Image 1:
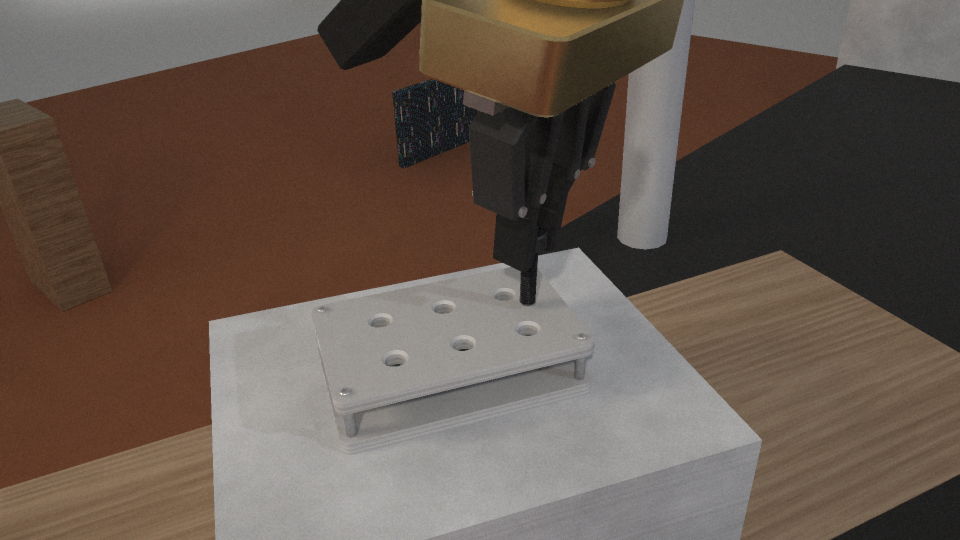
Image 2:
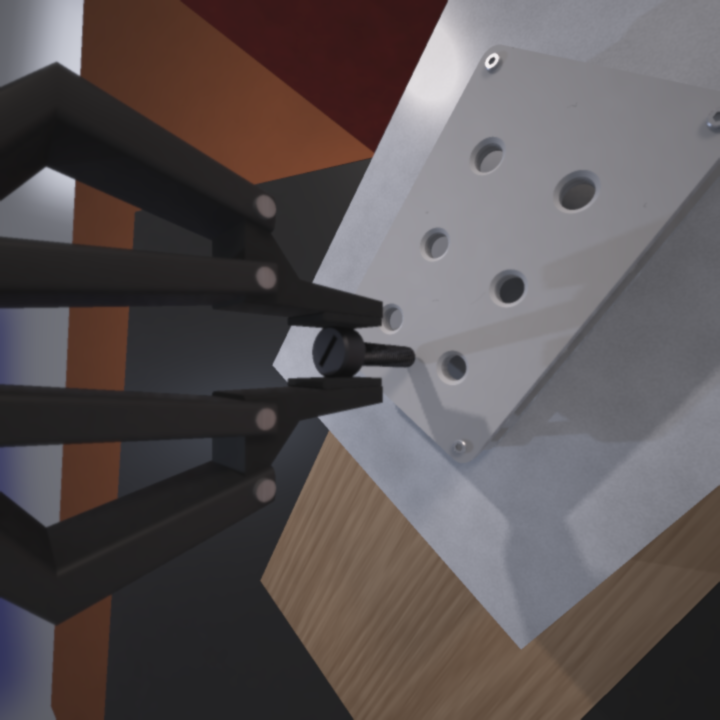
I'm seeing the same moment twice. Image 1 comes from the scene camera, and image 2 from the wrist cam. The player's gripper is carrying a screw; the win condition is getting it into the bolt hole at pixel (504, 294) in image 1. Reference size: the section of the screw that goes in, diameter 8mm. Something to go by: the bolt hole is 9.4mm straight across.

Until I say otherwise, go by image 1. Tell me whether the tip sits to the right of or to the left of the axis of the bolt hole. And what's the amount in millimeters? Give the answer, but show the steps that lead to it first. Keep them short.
Tip at (527, 301), bolt hole at (504, 294)
Gap along the axis ≈ 3.4 mm
Pushed straight in, it lands at (527, 307)
Its miss has a component of 23.1 px to the right
Scale that way ≈ 2.0 px/mm
Offset = 23.1 / 2.0 = 11.6 mm
Answer: Right, 11.6 mm

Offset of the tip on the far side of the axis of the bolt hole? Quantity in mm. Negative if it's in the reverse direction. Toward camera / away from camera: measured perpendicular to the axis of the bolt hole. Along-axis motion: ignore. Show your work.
Image 1: tip at (527, 301), bolt hole at (504, 294)
Image 2: tip at (407, 357), bolt hole at (452, 367)
Let g be the gap along the axis, d the offset away from image 1's camera, and s the offset to the right in image 1
s ≈ 11.6 mm
In image 1 it looks -3.7 mm out along the axis: 0.84 g + 0.54 d - 0.01 s = -3.7
In image 2 it looks -4.6 mm across the axis (down is positive): 0.87 d + 0.5 s = -4.6
Solving: g = 3.4 mm, d = -12.0 mm
Answer: -12.0
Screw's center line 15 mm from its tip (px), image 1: (528, 276)
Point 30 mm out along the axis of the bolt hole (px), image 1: (503, 242)
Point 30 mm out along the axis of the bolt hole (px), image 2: (409, 369)
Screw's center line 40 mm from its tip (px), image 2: (329, 351)
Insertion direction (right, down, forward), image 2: [0.60, 0.00, 0.80]
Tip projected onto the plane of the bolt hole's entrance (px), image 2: (411, 357)
